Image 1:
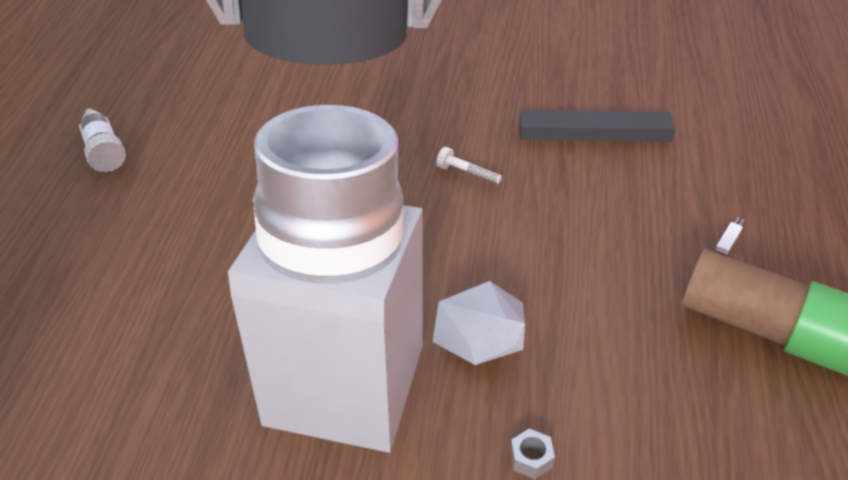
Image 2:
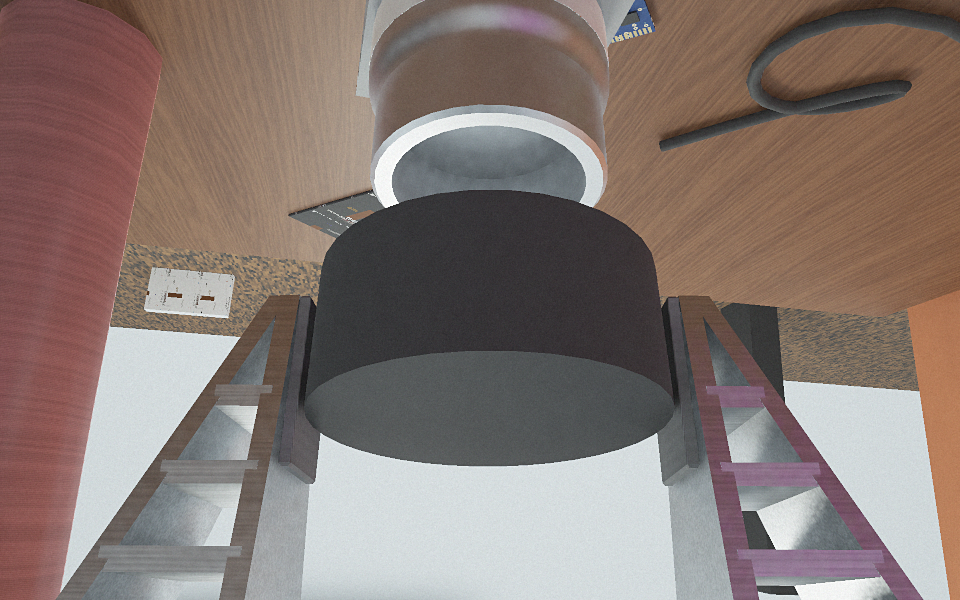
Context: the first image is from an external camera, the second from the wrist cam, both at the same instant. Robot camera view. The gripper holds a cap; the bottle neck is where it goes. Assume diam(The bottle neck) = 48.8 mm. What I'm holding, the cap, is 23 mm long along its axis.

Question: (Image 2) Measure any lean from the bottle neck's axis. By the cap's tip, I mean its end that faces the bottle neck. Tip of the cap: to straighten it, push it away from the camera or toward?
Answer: Toward

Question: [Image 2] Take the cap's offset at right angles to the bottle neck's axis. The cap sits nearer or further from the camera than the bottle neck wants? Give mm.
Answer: Nearer, 16.4 mm.
